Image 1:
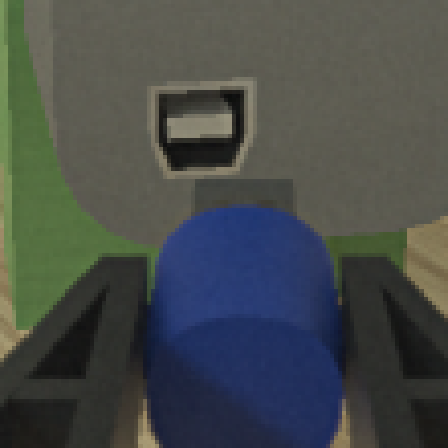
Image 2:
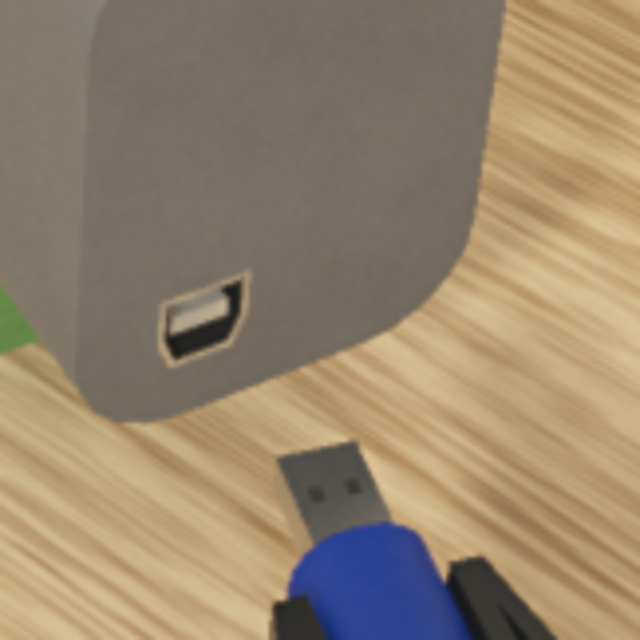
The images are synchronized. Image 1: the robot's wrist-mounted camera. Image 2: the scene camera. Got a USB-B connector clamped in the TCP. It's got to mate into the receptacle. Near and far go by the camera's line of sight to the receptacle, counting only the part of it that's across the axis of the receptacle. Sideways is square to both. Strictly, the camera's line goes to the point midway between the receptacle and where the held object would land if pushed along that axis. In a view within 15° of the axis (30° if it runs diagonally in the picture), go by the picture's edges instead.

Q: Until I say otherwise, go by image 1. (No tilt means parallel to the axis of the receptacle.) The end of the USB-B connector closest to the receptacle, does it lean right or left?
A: It leans right.

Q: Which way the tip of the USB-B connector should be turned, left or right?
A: It should be turned to the left.

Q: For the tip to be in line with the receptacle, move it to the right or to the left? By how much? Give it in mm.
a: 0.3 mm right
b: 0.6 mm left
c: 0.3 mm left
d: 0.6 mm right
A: d

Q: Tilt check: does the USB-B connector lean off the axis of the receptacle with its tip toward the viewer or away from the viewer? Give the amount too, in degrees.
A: Away, 6 deg

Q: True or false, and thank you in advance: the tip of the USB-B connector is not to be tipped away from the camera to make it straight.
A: True
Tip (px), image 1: [244, 219]
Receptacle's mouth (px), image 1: [202, 129]
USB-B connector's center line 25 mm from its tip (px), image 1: [244, 366]
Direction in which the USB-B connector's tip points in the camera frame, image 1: [0.00, -0.21, 0.98]
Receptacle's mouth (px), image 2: [203, 321]
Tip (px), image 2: [312, 473]
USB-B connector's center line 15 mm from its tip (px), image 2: [366, 594]
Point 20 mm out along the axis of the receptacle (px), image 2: [307, 456]
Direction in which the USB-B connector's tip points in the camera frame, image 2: [-0.33, -0.55, 0.76]
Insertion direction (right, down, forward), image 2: [-0.53, -0.52, 0.67]
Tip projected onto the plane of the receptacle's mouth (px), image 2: [197, 325]
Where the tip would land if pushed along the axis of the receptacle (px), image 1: [195, 132]

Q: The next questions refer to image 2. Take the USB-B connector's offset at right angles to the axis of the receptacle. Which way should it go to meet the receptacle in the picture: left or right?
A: Right

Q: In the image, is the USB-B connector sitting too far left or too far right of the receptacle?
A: Left
